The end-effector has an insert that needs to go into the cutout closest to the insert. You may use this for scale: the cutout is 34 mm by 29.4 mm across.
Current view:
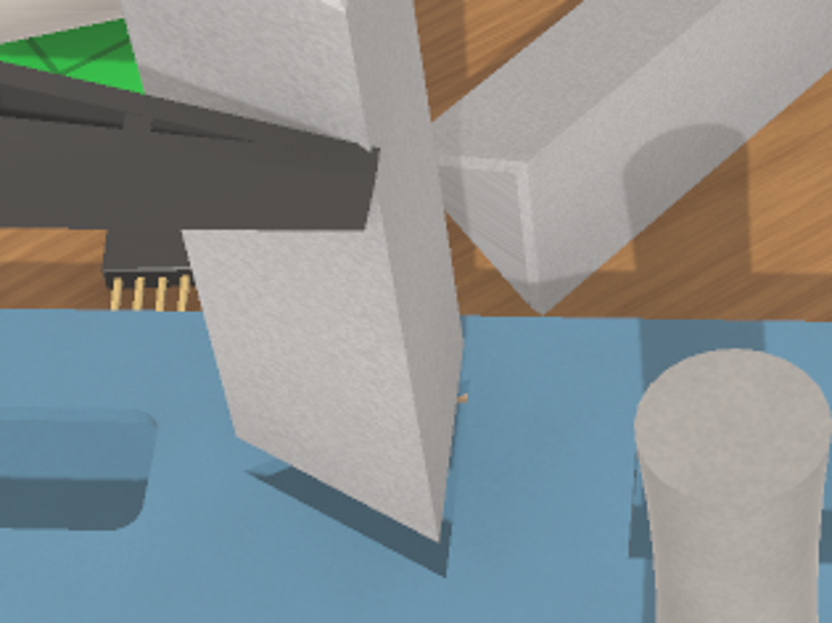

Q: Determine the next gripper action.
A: It's lined up and straight, so slide it straight in.

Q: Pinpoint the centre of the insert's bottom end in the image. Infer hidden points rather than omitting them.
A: [380, 444]

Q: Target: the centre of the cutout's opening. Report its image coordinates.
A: [386, 474]

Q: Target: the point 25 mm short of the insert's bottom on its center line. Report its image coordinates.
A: [356, 322]

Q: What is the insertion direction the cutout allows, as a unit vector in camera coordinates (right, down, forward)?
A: [0.05, 0.56, 0.83]

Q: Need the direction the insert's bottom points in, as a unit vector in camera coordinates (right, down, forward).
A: [0.05, 0.56, 0.83]

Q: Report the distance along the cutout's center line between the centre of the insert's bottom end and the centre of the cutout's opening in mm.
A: 6.5 mm

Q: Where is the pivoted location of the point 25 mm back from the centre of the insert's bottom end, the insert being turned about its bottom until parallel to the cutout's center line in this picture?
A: [356, 322]

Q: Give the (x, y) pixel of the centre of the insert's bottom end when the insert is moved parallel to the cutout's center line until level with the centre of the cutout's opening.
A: [386, 474]
